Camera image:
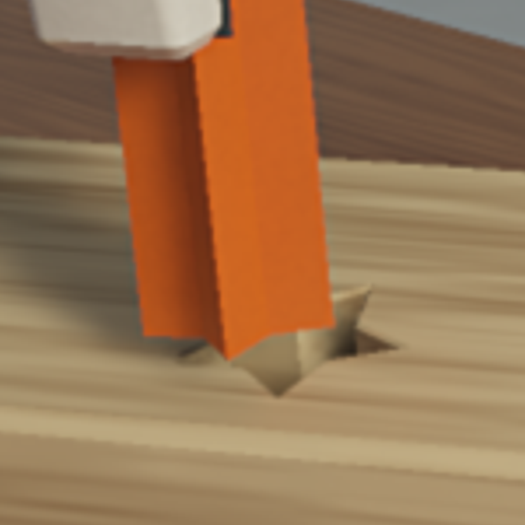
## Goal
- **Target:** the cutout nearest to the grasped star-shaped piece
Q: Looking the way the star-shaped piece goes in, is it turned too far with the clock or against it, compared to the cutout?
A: With it
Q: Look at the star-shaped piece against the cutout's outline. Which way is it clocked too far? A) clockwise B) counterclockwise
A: A
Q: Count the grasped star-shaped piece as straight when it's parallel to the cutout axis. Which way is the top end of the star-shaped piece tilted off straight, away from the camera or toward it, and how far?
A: Away from the camera, 2 degrees
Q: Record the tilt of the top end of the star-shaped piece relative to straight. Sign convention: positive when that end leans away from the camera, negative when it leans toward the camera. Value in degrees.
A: 2°
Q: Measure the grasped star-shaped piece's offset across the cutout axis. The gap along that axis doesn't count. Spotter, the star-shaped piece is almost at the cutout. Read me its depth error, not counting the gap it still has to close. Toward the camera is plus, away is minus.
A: +2 mm
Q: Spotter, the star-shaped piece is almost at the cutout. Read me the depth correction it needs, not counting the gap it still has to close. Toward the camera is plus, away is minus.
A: -2 mm
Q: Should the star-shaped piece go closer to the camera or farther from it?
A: Farther
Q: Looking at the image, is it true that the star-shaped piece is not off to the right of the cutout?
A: Yes
